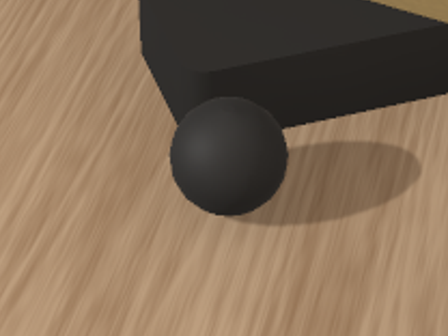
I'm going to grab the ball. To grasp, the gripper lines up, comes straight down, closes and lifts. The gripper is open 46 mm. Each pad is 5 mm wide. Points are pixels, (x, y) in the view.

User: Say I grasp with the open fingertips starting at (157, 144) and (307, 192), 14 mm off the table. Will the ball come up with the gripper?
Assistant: Yes.
